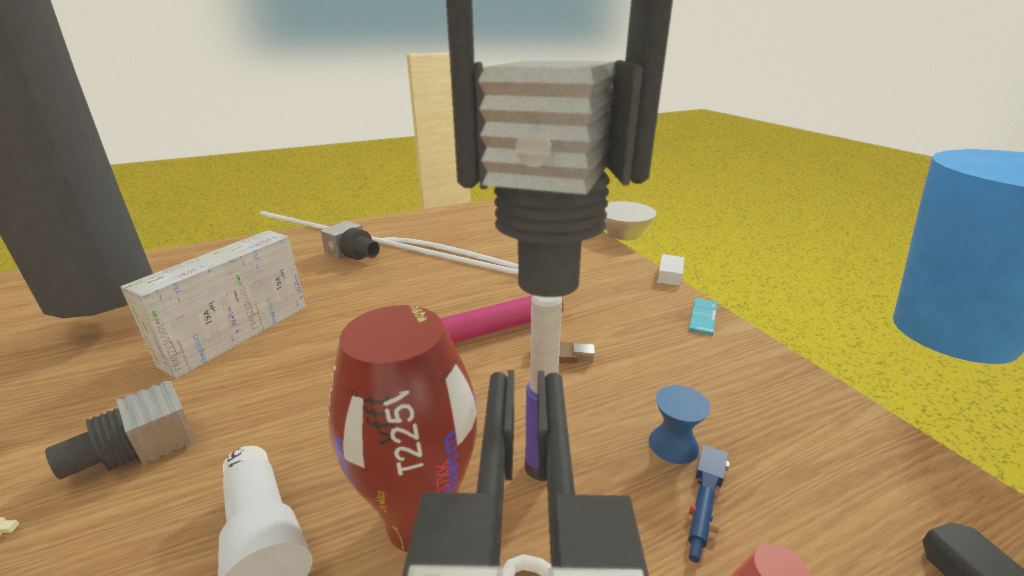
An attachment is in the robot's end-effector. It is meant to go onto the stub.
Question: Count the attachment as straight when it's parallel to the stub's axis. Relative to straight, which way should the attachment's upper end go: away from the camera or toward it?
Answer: Its upper end should go toward the camera.

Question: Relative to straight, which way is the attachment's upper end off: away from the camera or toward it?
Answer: Its upper end is off away from the camera.

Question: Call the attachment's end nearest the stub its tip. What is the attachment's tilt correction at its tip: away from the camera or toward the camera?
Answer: The tip needs 2° away from the camera.

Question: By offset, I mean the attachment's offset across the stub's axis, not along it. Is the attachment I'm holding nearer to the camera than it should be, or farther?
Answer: It's nearer than it should be.

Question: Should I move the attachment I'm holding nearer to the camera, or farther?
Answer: I should move it farther.
